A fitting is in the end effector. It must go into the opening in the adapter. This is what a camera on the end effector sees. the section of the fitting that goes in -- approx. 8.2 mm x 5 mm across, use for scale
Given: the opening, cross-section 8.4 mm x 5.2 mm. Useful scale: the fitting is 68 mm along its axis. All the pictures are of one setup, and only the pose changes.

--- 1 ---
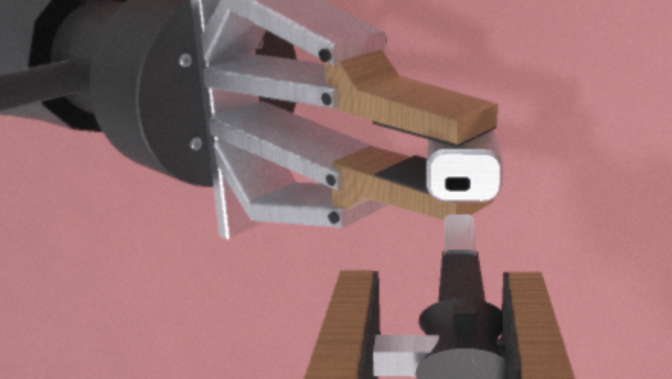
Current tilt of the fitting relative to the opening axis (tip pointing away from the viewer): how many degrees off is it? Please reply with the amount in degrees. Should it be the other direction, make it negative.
0
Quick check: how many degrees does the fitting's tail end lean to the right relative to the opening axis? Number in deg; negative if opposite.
0
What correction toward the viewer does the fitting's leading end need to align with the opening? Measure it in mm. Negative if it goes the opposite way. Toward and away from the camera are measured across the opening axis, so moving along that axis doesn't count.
0
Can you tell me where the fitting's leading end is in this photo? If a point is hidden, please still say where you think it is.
(459, 222)
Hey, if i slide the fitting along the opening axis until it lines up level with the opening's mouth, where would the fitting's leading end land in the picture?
(457, 184)

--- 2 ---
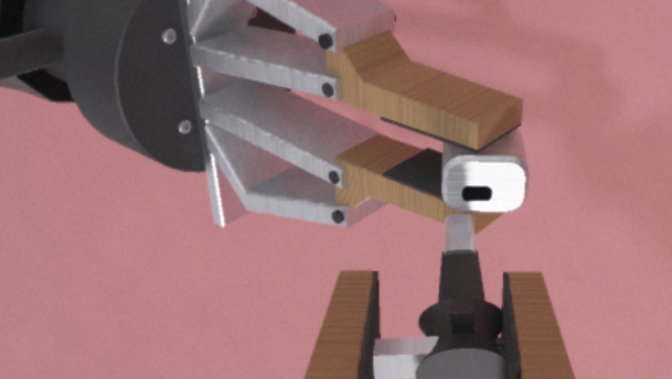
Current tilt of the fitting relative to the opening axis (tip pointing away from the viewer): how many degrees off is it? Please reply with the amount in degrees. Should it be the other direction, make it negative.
6
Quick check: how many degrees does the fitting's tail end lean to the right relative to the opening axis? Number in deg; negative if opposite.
1
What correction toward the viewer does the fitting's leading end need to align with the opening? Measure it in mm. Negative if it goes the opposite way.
9
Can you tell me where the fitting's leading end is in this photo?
(458, 222)
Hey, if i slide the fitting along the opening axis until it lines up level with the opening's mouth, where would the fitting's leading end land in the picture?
(458, 221)

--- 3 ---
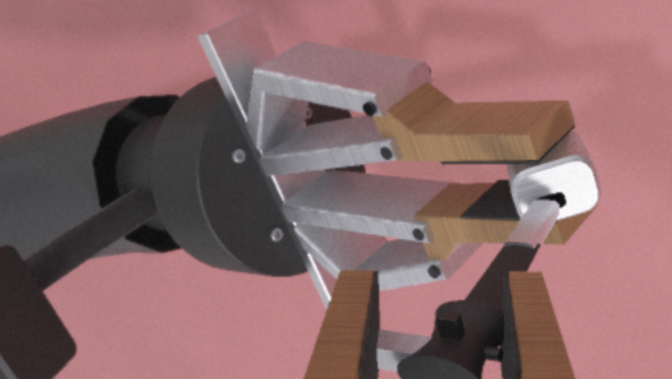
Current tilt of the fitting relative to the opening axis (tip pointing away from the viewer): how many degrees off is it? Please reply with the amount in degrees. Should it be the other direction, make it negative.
-1
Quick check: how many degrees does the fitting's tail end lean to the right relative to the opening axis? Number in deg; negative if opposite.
-26
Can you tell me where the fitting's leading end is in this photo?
(545, 207)
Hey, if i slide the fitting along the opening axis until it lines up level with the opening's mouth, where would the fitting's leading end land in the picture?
(544, 203)

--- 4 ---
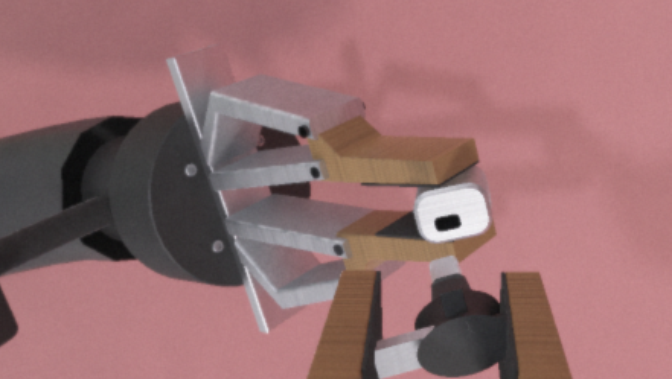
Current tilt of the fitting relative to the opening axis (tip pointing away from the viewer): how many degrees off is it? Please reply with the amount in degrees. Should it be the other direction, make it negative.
11
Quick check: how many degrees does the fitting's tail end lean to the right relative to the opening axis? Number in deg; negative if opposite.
4
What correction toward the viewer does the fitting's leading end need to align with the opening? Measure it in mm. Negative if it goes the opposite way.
4
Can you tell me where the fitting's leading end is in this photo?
(443, 265)
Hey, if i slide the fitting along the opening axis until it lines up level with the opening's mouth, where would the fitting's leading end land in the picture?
(445, 234)

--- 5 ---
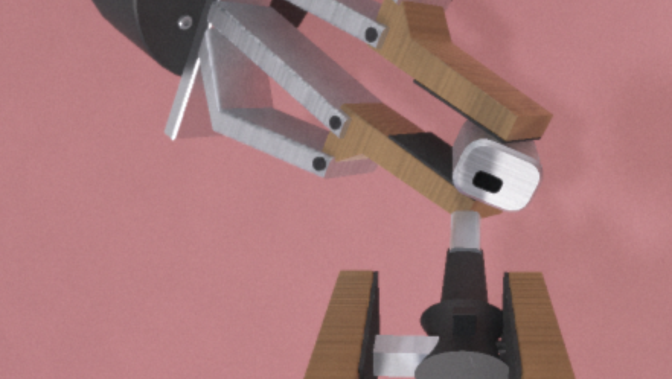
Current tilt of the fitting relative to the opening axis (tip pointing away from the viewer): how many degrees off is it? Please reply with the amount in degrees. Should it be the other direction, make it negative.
-1
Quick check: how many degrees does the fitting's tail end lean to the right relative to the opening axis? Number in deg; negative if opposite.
-2
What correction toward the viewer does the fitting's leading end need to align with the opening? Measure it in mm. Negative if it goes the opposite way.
10
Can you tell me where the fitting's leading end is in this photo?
(465, 218)
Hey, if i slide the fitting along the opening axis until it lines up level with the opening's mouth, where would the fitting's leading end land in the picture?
(465, 217)

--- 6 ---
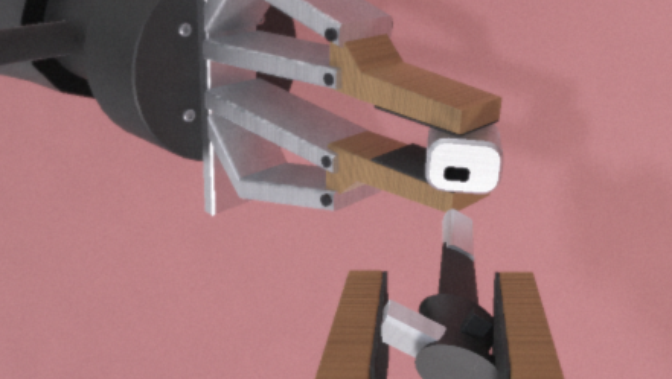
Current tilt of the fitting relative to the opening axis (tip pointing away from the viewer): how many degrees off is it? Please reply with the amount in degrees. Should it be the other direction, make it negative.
-1
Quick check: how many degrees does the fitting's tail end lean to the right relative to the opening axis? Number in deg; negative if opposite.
-1
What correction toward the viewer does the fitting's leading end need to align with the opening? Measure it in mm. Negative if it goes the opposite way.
3
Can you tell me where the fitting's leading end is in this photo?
(457, 220)
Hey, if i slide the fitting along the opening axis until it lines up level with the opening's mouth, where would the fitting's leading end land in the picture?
(456, 182)
